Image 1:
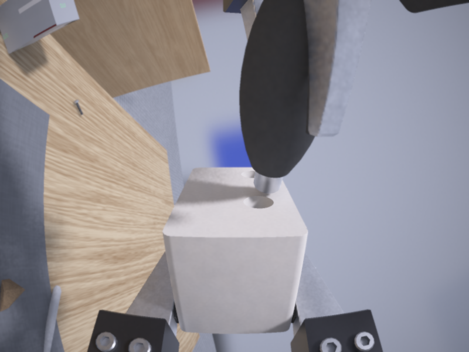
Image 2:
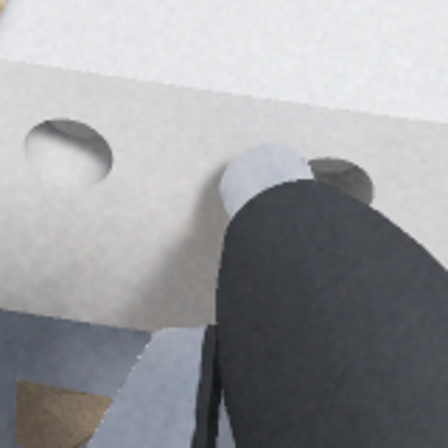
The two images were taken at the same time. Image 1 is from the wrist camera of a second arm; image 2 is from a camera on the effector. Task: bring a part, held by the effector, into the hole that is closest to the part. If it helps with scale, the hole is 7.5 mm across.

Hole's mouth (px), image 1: (258, 201)
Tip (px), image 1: (266, 184)
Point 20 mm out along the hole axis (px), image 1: (261, 120)
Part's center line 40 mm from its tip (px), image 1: (294, 26)
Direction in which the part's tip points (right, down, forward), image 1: [-0.08, 0.78, 0.62]
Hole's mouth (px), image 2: (328, 191)
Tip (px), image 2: (262, 178)
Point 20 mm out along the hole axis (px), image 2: (324, 383)
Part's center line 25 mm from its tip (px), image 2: (379, 415)
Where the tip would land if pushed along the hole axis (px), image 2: (264, 158)
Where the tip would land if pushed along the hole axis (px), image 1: (266, 193)
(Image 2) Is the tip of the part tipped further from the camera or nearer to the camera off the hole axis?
Further
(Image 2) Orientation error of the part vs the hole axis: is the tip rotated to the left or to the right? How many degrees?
Left, 20°
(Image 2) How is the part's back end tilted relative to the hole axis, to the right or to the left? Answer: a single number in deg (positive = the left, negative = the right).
-20
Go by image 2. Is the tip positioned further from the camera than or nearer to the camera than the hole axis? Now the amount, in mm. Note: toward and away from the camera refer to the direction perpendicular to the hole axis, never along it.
Nearer, 3.2 mm
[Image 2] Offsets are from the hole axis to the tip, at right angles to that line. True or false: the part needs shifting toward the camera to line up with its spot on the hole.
False
